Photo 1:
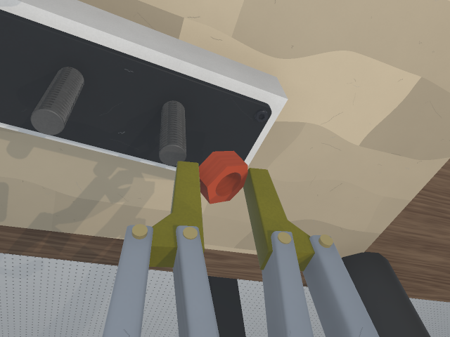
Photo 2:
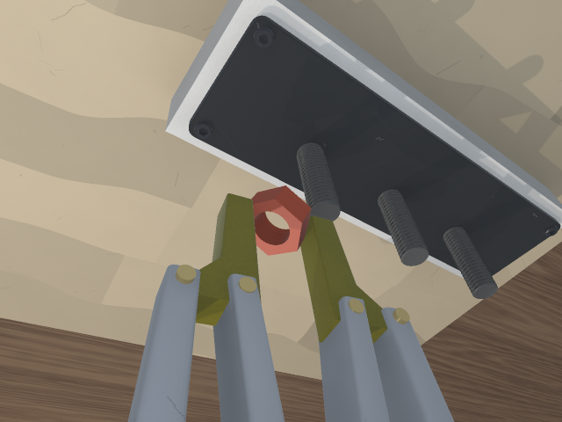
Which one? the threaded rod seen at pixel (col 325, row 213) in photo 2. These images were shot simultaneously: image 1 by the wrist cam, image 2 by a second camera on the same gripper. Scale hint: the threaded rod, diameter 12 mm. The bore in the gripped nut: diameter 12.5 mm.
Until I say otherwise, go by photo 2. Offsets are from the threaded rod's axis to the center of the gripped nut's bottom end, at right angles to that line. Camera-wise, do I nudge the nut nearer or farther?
farther
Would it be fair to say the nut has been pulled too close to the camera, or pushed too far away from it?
pulled
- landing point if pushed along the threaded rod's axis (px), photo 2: [280, 201]
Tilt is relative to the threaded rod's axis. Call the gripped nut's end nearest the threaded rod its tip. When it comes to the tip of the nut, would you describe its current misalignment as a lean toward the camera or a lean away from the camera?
Away
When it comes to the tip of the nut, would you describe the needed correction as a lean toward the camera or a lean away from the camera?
Toward
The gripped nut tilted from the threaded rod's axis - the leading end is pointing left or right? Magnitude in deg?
right, 23 degrees
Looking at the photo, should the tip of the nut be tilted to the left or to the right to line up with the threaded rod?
To the left.
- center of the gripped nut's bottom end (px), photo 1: [215, 169]
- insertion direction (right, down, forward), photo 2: [-0.10, -0.67, 0.74]
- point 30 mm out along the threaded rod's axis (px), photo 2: [341, 278]
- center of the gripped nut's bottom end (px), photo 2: [282, 213]
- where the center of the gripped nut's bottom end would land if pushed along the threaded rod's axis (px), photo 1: [213, 160]
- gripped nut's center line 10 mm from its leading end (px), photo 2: [271, 228]
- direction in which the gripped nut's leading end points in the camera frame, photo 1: [-0.55, -0.61, 0.57]
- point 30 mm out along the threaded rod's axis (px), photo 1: [172, 207]
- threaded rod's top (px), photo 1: [172, 156]
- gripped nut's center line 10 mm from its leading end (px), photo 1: [228, 184]
